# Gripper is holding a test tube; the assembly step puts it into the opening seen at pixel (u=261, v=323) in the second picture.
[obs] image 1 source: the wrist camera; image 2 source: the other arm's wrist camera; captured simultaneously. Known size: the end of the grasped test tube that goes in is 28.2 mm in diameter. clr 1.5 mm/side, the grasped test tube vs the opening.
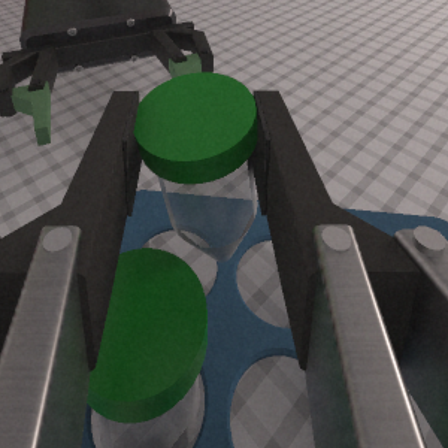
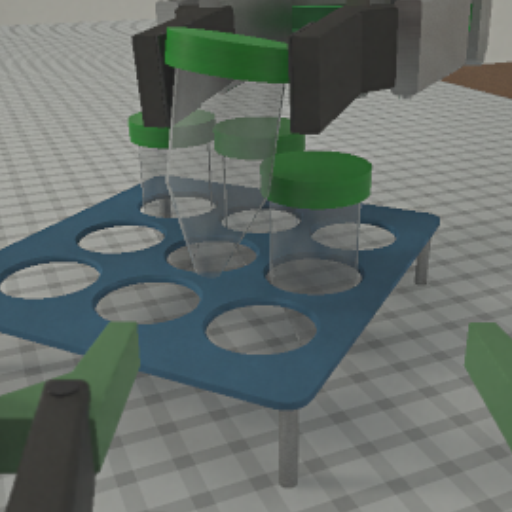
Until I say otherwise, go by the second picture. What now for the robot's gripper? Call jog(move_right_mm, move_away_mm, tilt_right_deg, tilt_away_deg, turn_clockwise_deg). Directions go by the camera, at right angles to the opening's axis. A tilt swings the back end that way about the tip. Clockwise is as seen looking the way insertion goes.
jog(14.5, -10.4, -9, -3, 0)
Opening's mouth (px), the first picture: [174, 263]
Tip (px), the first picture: [222, 251]
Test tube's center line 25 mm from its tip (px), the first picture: [212, 203]
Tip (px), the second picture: [208, 272]
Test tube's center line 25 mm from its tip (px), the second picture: [217, 187]
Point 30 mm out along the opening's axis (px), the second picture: [259, 223]
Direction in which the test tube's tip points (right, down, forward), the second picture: [-0.15, 0.91, 0.38]
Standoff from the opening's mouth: 11.5 mm
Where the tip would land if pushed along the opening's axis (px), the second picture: [209, 308]
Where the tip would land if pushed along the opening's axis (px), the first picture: [222, 275]

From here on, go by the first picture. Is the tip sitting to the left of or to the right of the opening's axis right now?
Right

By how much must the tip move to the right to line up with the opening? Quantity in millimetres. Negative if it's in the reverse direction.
-17.2
